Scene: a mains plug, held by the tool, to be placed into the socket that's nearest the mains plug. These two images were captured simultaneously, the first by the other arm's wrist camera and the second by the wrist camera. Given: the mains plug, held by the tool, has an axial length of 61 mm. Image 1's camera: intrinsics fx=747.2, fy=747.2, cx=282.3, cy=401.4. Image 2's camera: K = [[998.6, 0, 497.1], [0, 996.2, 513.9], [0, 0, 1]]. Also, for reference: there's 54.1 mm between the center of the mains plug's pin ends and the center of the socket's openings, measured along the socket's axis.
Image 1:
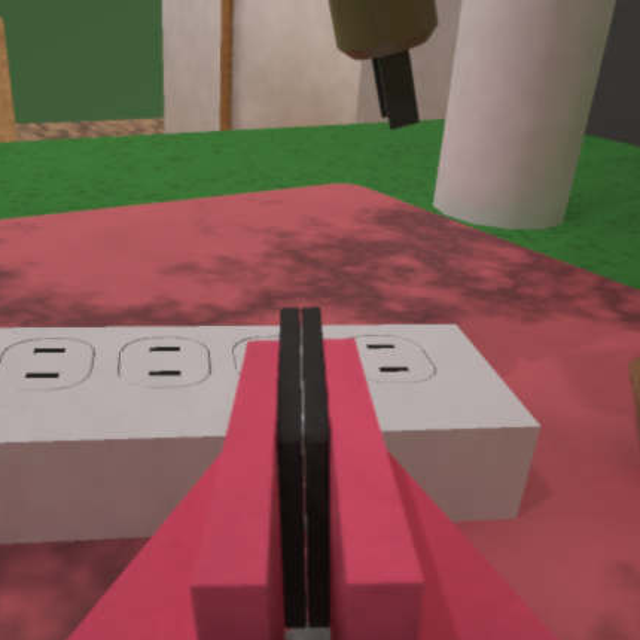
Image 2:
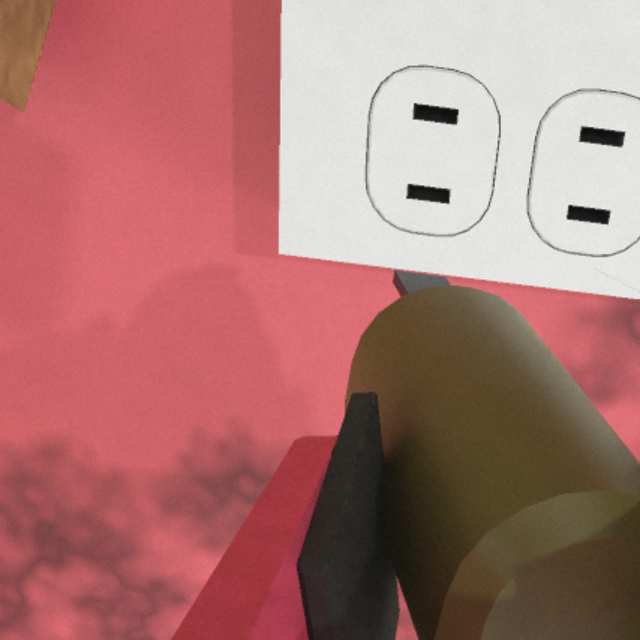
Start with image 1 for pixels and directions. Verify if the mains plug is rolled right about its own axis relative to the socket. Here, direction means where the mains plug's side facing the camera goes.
No

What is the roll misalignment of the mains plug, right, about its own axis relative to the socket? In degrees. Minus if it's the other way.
-6.5

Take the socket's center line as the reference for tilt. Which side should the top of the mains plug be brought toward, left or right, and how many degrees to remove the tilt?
Right, 16.4°

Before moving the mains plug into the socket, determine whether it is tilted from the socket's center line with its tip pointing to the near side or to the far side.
Far side

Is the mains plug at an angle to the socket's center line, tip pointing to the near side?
No

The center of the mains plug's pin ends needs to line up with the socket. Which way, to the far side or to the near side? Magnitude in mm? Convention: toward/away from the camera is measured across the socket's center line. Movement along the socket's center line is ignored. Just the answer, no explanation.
Near side, 8.2 mm

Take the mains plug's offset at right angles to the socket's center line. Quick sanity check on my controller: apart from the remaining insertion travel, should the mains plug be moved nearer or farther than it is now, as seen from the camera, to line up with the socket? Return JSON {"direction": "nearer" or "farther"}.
{"direction": "nearer"}

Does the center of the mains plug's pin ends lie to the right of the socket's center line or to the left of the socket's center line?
Left

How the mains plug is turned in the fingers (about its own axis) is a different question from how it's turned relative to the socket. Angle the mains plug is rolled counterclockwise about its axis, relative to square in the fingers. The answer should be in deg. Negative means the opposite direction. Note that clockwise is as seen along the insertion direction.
-16.1
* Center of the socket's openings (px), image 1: (387, 357)
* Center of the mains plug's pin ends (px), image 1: (399, 120)
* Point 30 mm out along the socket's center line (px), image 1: (403, 239)
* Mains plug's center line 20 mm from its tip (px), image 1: (384, 22)
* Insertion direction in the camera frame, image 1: [-0.05, 0.87, 0.49]
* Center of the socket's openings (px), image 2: (431, 154)
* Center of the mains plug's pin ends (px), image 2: (408, 327)
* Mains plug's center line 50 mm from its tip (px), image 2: (535, 561)
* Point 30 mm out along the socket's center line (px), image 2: (417, 201)
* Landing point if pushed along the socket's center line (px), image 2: (436, 211)
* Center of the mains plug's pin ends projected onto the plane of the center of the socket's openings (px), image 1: (372, 342)

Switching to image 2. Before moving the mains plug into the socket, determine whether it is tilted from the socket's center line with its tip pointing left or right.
Left

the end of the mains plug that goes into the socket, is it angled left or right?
left
